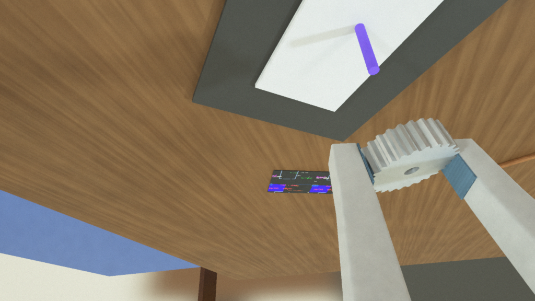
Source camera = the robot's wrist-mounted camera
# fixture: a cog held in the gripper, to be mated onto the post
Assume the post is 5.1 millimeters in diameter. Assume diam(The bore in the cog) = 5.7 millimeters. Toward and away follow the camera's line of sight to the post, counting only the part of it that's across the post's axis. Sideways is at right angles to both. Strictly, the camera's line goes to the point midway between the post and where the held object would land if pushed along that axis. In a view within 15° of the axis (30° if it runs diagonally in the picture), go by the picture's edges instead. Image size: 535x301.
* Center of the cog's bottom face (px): [397, 146]
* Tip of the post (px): [373, 70]
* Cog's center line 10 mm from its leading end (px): [410, 168]
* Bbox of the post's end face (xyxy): [368, 66, 379, 74]
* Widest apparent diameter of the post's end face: 12 px
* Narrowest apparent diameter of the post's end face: 8 px
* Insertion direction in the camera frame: [-0.03, -0.84, 0.54]
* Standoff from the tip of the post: 41.5 mm
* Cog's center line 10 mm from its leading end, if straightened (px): [405, 169]
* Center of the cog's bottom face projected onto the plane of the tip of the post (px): [373, 72]
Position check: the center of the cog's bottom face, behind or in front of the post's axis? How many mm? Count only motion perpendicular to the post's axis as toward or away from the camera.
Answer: Behind, 1.0 mm
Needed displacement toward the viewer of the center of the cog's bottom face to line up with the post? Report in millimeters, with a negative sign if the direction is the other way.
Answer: 1.0
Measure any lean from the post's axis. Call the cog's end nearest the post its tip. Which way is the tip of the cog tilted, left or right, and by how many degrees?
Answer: Left, 10 degrees
